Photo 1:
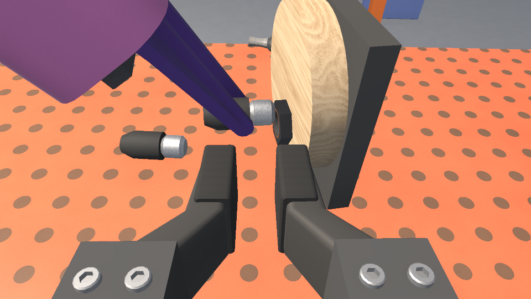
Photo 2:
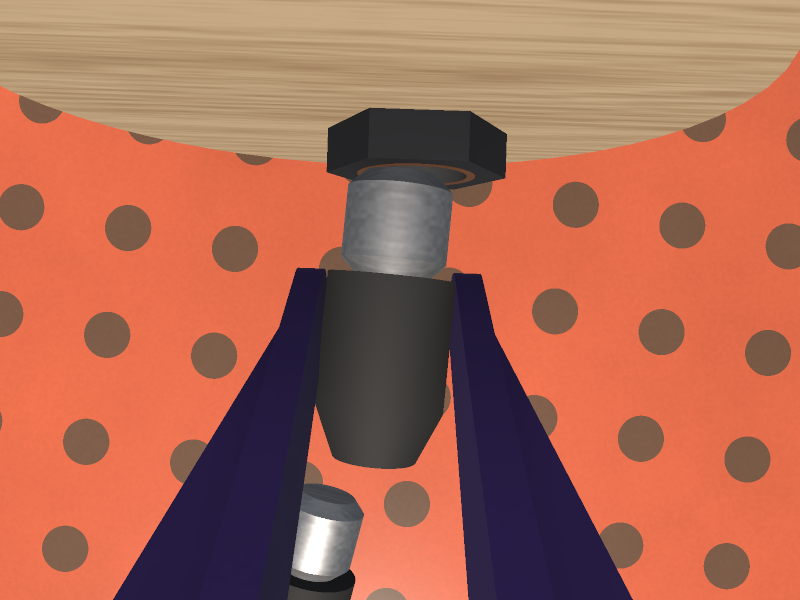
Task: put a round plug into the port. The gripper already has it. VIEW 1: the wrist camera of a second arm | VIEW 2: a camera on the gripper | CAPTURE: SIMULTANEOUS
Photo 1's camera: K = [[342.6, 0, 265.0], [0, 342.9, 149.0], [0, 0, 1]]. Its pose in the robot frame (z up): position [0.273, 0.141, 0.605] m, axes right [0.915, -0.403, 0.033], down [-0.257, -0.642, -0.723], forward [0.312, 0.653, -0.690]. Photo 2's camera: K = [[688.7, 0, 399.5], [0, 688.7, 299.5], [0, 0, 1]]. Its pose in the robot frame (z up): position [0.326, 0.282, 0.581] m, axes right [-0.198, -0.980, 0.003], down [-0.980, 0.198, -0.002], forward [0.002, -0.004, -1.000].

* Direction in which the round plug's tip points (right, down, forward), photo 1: [0.99, -0.05, 0.11]
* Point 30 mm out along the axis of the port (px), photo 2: (409, 380)
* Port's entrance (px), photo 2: (416, 175)
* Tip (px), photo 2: (402, 174)
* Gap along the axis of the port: 1.2 mm
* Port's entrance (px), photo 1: (276, 123)
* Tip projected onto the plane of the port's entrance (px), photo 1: (276, 111)
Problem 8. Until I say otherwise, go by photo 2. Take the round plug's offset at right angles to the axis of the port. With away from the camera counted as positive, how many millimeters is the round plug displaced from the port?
-6.7 mm
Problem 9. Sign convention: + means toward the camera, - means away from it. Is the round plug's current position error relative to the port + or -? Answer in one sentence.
The error is +.
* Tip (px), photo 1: (273, 112)
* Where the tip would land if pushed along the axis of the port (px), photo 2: (402, 165)
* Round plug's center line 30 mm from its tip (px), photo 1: (220, 114)
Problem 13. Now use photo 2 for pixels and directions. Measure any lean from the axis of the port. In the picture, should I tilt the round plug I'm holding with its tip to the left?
Yes
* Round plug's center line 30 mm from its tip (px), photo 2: (380, 393)
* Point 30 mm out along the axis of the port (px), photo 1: (223, 128)
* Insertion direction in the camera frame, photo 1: [0.98, -0.10, 0.15]
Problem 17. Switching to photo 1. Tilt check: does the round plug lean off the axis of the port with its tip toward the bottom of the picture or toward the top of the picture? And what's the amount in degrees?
Down, 3°
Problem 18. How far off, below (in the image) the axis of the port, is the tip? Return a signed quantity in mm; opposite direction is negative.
-6.4
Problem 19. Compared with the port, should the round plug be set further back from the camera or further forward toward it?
Further back
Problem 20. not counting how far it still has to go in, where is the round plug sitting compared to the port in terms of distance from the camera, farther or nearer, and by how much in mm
nearer, 2.6 mm
